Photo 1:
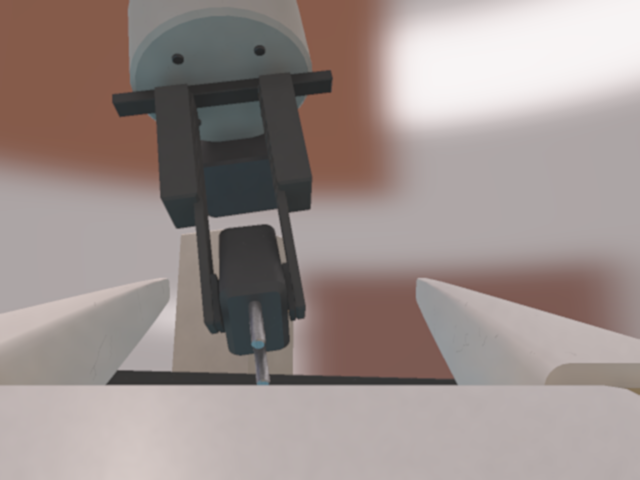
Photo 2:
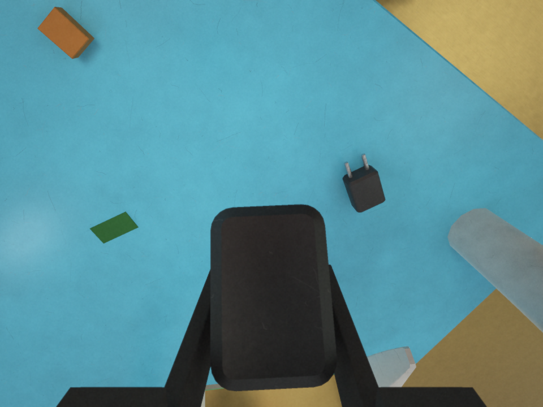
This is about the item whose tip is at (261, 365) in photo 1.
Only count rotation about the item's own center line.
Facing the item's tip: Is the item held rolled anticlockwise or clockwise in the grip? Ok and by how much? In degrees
3° clockwise

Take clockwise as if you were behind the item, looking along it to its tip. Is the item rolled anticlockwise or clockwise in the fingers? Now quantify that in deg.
3° anticlockwise

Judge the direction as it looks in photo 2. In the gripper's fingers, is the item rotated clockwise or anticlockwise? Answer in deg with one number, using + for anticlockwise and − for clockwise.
+3

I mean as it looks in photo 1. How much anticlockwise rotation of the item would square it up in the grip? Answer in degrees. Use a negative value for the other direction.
+3
